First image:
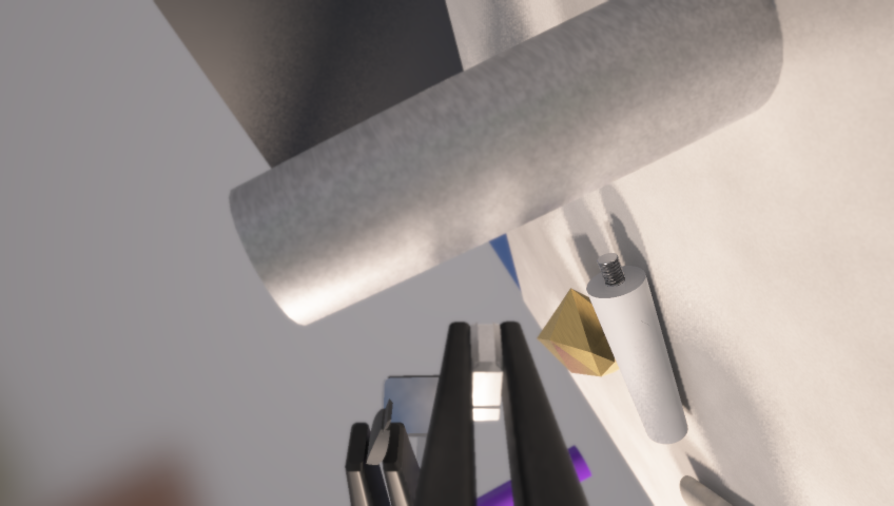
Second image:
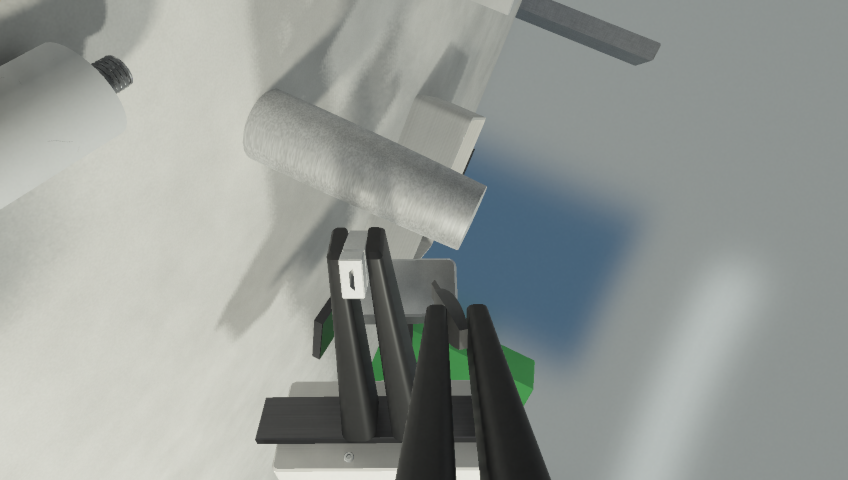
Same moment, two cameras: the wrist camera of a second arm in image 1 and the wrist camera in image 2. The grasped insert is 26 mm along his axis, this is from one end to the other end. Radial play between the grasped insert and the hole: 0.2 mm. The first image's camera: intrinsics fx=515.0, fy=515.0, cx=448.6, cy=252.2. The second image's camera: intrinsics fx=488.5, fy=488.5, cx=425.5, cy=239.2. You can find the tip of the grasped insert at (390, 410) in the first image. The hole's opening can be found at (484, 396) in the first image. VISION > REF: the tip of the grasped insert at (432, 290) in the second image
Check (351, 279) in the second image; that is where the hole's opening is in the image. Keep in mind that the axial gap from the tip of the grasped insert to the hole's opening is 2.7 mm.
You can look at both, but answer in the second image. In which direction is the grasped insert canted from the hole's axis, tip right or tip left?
left
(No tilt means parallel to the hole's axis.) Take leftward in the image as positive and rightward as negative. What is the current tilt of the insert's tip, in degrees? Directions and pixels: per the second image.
18°
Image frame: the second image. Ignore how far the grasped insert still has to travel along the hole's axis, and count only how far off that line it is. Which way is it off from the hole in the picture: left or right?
Right
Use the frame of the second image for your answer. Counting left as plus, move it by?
26 mm
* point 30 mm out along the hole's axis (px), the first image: (481, 448)
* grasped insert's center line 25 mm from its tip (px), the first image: (372, 452)
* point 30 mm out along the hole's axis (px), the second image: (334, 337)
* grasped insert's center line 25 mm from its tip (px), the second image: (462, 337)
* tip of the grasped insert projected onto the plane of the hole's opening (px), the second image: (432, 285)
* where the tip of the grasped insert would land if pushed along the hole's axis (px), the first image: (389, 405)
